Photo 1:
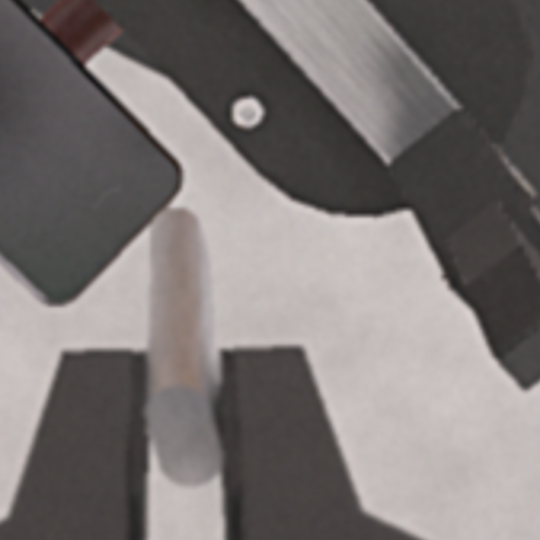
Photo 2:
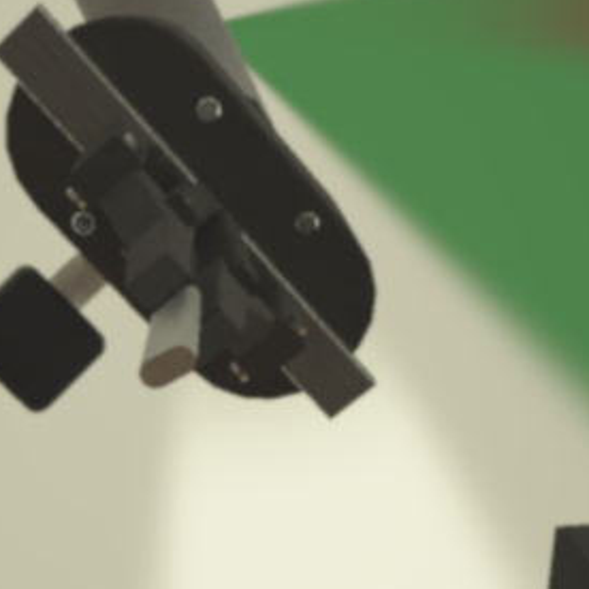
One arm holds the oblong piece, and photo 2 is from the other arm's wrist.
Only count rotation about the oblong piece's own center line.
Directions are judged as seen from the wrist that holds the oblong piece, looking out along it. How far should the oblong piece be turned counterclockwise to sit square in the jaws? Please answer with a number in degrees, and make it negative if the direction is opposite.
-12.2

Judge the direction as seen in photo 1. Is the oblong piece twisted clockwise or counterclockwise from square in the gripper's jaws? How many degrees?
counterclockwise, 12.2°

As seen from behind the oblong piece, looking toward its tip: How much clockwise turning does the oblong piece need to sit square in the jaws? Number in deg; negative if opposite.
+12.2

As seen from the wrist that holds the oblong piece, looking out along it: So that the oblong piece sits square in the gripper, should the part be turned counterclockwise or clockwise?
clockwise
